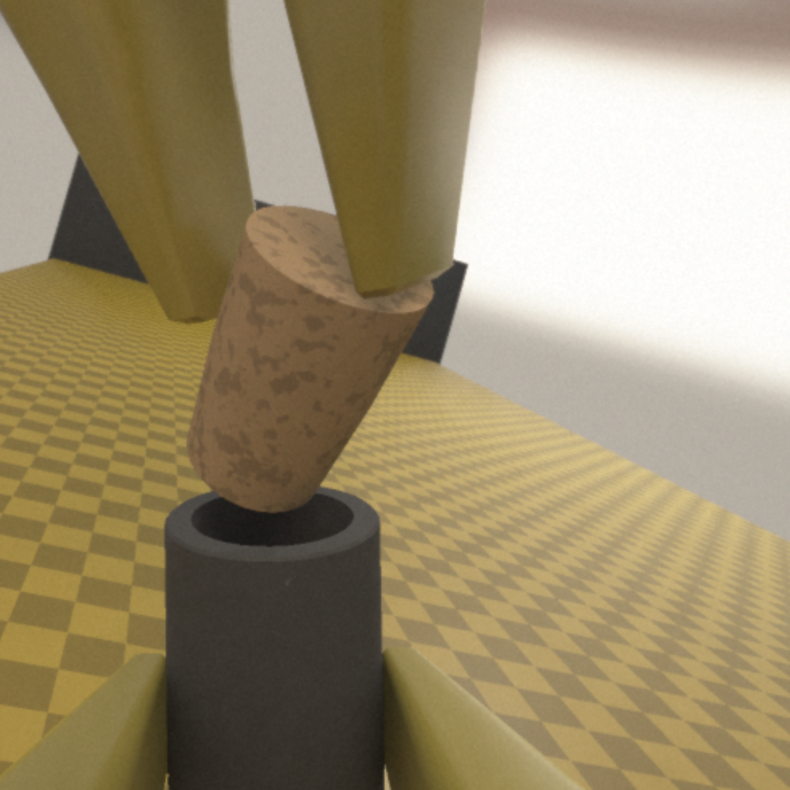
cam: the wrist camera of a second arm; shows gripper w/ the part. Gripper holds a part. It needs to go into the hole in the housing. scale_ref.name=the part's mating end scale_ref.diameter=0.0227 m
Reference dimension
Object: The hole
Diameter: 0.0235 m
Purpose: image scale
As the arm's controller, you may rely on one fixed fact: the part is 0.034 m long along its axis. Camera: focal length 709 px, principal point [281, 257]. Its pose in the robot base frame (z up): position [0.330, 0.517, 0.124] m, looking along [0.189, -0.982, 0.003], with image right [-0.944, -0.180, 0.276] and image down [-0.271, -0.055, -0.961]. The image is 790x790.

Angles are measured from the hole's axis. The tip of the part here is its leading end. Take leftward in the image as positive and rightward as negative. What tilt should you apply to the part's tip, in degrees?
-19°

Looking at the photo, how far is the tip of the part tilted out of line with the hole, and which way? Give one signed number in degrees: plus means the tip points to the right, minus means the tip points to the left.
-19°

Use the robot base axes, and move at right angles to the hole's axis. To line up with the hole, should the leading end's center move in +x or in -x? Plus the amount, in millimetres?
-x, 1.8 mm

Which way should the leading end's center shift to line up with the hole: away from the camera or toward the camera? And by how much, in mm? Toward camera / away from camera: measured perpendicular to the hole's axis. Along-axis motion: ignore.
Away, 2.0 mm

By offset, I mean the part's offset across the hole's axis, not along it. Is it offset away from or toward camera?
Toward

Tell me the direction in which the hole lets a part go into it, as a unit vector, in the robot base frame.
[-0.29, -0.04, -0.96]

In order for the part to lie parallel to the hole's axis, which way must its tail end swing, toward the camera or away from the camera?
Away

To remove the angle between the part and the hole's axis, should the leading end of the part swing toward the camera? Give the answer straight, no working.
Yes

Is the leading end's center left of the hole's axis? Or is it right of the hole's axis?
Left

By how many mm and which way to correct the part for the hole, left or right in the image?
2.4 mm right

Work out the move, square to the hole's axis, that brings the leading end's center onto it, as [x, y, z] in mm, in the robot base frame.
[-1.8, -2.5, 0.7]
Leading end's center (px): [254, 455]
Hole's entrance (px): [272, 514]
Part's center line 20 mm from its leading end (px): [302, 344]
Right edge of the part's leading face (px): [319, 471]
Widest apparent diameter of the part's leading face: 140 px
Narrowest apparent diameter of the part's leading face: 94 px
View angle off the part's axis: 49°
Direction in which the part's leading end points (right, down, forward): [-0.33, 0.84, 0.43]
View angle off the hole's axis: 71°
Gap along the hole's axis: 9.1 mm
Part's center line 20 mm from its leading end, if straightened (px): [252, 314]
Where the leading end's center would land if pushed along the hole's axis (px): [255, 520]
